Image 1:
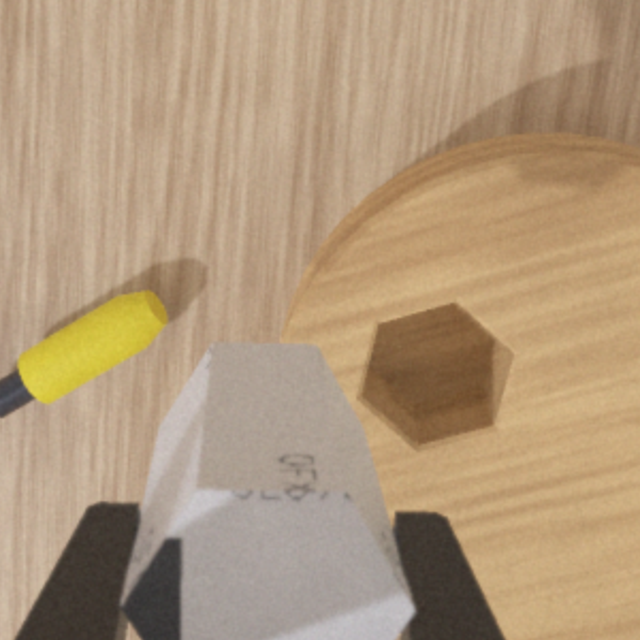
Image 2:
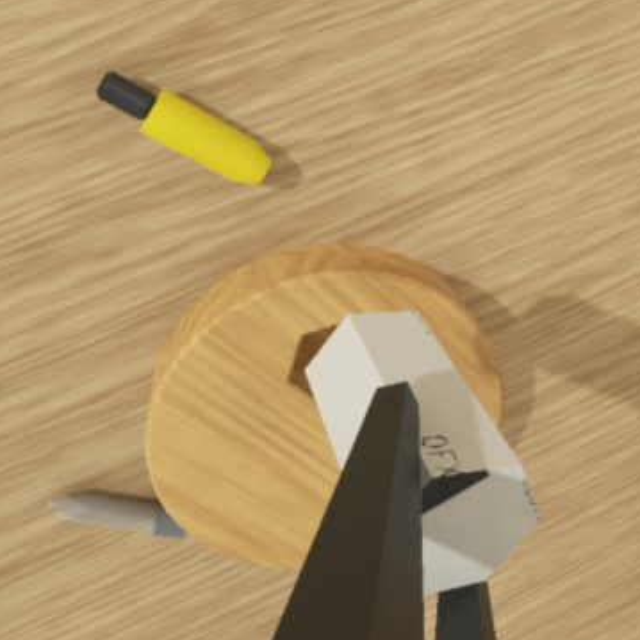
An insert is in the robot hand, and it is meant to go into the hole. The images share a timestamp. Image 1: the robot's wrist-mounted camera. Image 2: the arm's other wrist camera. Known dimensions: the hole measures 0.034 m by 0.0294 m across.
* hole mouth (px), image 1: (437, 376)
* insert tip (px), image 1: (262, 427)
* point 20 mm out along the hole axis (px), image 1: (444, 417)
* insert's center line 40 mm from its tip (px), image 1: (266, 561)
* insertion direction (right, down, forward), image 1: [0.08, -0.24, 0.97]
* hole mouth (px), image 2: (339, 366)
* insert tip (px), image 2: (374, 364)
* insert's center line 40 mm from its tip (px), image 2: (439, 491)
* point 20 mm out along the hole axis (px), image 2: (351, 401)
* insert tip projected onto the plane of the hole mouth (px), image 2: (334, 268)
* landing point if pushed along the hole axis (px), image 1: (287, 312)
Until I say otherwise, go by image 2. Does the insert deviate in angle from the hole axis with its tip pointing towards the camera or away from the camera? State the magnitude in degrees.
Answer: towards, 6°
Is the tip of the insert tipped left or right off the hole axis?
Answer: left
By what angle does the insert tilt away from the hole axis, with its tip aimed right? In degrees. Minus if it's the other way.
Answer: -3
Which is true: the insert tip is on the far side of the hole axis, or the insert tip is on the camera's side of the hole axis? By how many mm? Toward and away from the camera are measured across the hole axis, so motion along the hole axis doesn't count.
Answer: camera's side, 33.8 mm
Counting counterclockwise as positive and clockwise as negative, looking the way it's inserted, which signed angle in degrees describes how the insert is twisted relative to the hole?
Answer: -20°
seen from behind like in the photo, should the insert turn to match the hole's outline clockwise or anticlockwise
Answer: anticlockwise
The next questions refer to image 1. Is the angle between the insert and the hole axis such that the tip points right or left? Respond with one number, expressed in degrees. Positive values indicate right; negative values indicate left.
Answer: -6
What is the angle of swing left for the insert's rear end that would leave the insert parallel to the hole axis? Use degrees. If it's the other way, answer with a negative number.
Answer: 6
